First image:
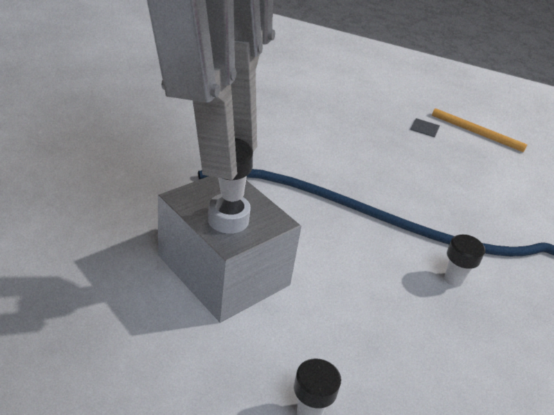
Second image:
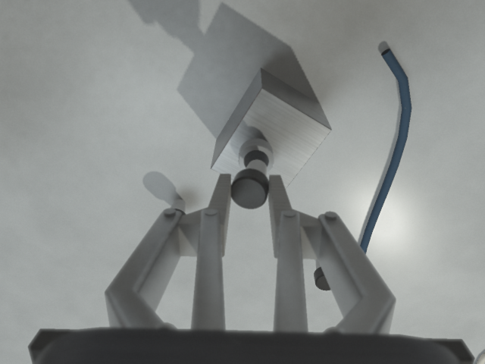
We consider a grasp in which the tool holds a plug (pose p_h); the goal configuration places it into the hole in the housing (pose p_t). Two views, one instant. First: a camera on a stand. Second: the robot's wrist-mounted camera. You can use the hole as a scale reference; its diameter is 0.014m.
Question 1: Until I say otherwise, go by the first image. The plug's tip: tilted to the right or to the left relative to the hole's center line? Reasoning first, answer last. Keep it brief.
Tip at [232, 193]
10 mm back along its center line: [232, 177]
If it were straight, that would be at [234, 175]
The difference has a component of 1.7 px to the left
At about 2.22 px/mm, that's 1.7 / 2.22 = 0.8 mm
Its rear end leans asin(0.8 / 10) = 5° that way, so its tip points to the right
So: right
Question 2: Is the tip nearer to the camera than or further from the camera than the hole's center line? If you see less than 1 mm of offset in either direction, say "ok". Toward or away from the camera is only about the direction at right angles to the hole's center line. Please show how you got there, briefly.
The first image: tip at [232, 193], hole at [229, 205]
The second image: tip at [257, 168], hole at [256, 161]
Let g be the gap along the axis, d the offset away from the first image's camera, and s the offset to the right in the first image
s ≈ 0.8 mm
In the first image it looks 5.7 mm out along the axis: 0.78 g + 0.62 d = 5.7
In the second image it looks 0.6 mm across the axis (right is positive): 0.95 d + 0.3 s = 0.6
Solving: g = 7.0 mm, d = 0.4 mm
So: ok
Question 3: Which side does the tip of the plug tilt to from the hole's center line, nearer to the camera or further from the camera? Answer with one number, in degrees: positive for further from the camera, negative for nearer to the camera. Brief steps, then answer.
Tip at [232, 193]
10 mm back along its center line: [232, 177]
If it were straight, that would be at [234, 175]
The difference has a component of 2.1 px nearer to the camera
At about 1.29 px/mm, that's 2.1 / 1.29 = 1.6 mm
Its rear end leans asin(1.6 / 10) = 9° that way, so its tip points further from the camera
So: 9
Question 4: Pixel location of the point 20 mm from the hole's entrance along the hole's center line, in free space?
[232, 170]
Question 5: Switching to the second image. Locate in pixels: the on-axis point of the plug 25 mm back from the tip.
[248, 192]
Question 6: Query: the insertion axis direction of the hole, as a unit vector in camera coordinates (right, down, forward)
[0.02, -0.51, 0.86]
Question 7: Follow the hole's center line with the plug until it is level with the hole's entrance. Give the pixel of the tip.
[257, 162]
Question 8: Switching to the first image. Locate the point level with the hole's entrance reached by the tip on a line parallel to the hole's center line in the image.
[231, 205]
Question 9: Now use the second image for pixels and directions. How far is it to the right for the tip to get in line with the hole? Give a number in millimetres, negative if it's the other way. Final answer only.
-0.5
